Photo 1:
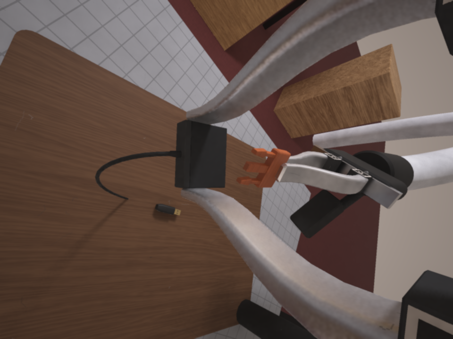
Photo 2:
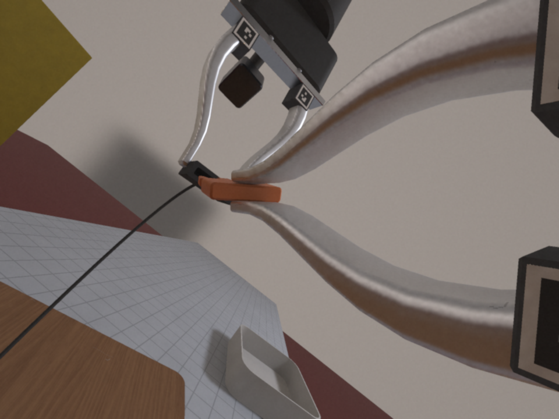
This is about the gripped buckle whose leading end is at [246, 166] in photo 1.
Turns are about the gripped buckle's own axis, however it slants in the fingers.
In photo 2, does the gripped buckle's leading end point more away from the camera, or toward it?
Away
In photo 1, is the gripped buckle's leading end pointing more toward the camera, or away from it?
Toward
